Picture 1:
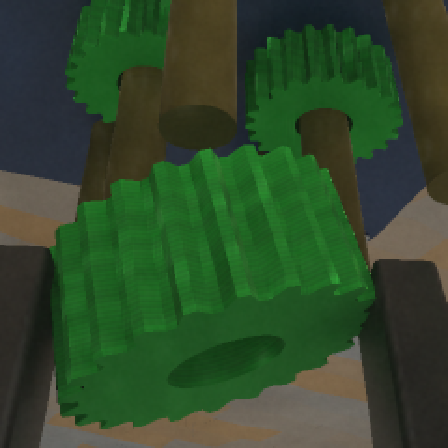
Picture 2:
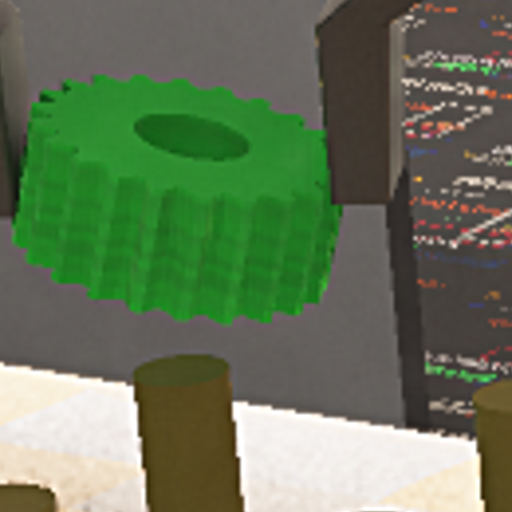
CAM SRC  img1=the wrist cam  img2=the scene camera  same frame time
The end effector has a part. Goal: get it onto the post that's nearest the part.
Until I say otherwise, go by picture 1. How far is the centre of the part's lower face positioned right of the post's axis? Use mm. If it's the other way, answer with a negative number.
+0.3
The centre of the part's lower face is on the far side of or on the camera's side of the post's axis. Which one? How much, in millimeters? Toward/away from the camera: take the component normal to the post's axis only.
0.2 mm to the far side
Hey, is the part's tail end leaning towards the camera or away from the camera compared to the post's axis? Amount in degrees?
2.5° away
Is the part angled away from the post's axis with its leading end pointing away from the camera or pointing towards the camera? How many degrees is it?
2.5° towards
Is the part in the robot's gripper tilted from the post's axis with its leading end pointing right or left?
Left
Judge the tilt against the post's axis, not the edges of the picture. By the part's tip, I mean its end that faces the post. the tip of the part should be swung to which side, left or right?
right
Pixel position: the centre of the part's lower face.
x=195, y=227
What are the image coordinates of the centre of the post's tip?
x=197, y=128
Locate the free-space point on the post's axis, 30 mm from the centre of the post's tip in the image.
x=187, y=340
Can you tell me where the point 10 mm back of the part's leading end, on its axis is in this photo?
x=213, y=303
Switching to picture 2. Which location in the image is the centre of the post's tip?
x=180, y=370
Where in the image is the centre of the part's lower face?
x=170, y=256
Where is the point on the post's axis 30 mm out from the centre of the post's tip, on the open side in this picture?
x=156, y=149
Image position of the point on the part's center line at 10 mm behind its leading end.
x=183, y=185
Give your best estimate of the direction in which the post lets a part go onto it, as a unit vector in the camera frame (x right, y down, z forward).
[0.04, 0.92, 0.38]
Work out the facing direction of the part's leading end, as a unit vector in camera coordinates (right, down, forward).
[-0.24, 0.88, 0.42]
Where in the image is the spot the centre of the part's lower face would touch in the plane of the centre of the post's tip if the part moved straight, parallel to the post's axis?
x=182, y=370
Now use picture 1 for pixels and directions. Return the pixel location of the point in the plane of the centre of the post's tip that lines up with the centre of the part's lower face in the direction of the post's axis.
x=199, y=129
